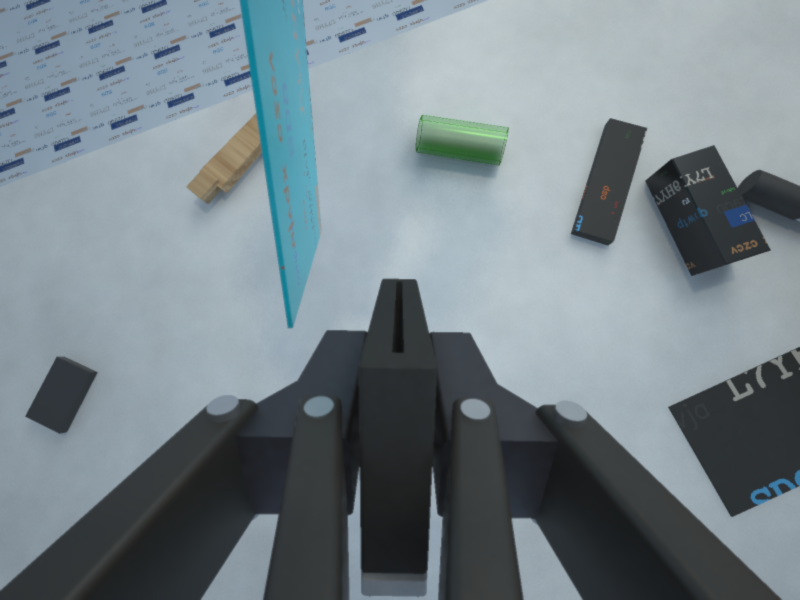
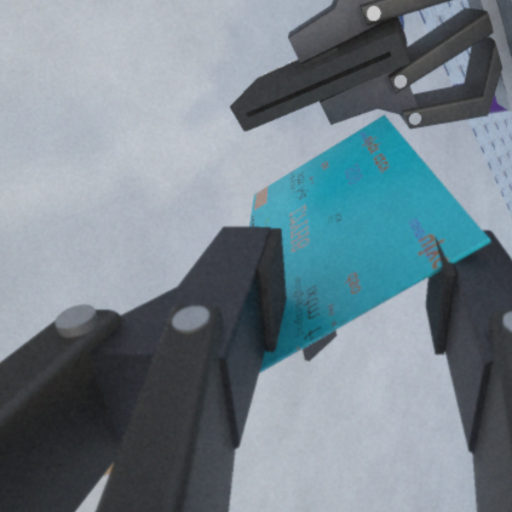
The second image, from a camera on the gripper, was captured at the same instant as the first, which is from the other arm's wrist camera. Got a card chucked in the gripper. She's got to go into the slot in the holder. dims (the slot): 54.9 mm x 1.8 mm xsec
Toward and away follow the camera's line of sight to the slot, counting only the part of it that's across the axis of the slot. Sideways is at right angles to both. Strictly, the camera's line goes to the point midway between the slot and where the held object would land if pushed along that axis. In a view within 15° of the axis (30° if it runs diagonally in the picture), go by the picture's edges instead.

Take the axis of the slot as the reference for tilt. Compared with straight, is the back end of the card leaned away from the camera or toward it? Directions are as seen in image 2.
Toward the camera

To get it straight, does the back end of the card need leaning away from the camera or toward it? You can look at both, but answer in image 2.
Away from the camera

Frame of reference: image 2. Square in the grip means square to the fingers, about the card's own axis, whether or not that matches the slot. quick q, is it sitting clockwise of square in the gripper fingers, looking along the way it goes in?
no

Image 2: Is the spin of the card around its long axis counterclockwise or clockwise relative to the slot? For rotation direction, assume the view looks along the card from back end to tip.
counterclockwise

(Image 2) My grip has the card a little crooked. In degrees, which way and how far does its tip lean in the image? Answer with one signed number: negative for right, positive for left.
9°

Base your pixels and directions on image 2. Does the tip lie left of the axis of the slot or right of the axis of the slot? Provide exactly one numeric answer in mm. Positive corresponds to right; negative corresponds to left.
10.4

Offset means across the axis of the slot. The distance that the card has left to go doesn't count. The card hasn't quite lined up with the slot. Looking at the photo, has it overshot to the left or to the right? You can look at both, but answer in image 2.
It has overshot to the right.

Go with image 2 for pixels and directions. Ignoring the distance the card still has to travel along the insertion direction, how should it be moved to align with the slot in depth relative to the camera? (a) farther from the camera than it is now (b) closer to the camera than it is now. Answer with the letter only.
b

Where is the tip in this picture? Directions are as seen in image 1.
[309, 267]

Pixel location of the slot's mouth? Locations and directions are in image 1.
[398, 305]

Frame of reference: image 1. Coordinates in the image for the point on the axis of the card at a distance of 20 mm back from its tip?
[300, 179]

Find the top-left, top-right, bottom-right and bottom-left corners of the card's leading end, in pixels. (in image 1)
[318, 233], [321, 233], [294, 324], [289, 324]

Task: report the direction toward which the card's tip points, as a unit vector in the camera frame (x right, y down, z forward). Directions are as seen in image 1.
[-0.02, 0.88, 0.47]

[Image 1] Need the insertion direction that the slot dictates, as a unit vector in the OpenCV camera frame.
[-0.02, 0.97, 0.24]

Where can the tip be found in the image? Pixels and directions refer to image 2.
[318, 156]

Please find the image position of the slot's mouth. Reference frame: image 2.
[315, 86]

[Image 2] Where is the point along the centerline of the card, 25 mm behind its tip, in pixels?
[324, 183]

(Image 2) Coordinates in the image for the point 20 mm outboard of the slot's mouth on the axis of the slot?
[304, 105]

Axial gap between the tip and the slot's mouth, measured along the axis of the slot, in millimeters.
6.8 mm

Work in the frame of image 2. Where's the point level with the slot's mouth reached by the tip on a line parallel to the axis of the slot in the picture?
[321, 147]

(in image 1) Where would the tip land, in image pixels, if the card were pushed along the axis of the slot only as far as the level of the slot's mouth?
[310, 295]
